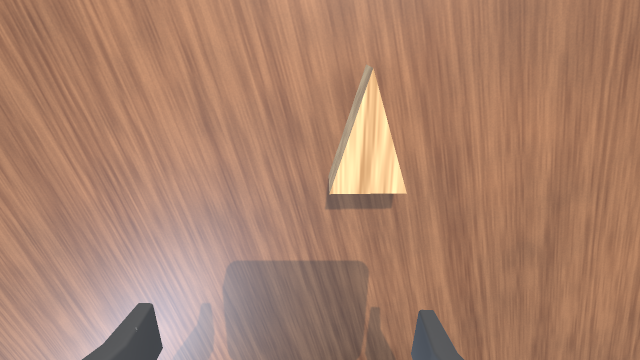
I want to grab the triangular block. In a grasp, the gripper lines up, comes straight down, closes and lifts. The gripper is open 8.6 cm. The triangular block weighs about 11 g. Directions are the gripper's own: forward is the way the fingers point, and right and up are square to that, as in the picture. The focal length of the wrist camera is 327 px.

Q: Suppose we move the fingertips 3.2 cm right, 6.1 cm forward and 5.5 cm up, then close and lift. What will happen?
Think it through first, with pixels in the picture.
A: Open fingertips: (274, 125) and (468, 130)
Their height above the table: 0.6 cm
Way in: clear.
The fingers overlap it by 1.6 cm from their tips.
Width at the pads: 2.2 cm
Once gripped, the pads press on it about 20° from head-on.
Weight: about 11 g
Center of mass: (366, 148), 0.7 cm horizontally from the middle of where it's gripped
The pads can hold that.
Answer: It's held firmly, and lifts cleanly.
